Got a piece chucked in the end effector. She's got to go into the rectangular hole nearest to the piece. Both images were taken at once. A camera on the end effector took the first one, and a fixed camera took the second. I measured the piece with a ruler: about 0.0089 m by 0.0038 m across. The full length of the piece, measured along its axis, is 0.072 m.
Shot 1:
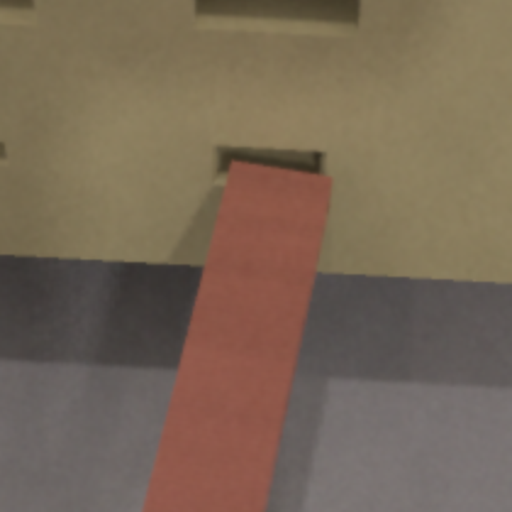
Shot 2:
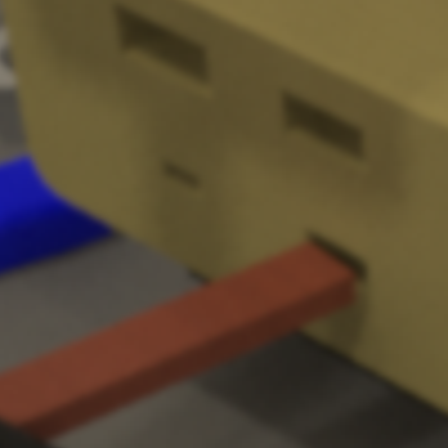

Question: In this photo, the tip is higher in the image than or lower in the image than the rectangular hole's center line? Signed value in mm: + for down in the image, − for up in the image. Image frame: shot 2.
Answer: +0.8

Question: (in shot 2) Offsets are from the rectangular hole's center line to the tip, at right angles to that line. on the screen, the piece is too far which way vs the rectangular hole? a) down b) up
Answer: a

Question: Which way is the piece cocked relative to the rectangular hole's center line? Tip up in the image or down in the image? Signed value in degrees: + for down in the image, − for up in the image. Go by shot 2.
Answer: +7

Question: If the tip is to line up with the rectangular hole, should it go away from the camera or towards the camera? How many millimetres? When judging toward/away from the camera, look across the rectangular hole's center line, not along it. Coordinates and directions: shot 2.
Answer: Away, 1.0 mm

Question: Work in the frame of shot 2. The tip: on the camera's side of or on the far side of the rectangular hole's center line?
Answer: Camera's side

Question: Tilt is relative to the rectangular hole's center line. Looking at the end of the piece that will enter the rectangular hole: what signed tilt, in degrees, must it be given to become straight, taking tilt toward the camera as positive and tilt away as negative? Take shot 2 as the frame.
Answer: -5°

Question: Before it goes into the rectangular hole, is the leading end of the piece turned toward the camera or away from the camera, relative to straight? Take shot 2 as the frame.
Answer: toward
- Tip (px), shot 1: (281,183)
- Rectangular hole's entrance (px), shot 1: (268,168)
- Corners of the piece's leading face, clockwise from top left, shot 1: (232,158), (333,175), (330,206), (231,190)
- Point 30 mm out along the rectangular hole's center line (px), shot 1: (250,466)
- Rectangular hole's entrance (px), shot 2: (336,261)
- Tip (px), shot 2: (333,270)
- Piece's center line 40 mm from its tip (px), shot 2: (21,408)
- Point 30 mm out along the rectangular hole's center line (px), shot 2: (133,384)
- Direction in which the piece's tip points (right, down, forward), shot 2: [0.70, -0.40, 0.60]
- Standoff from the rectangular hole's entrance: 1.6 mm
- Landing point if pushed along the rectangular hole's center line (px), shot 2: (344,264)
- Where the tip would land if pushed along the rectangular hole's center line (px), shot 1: (282,168)
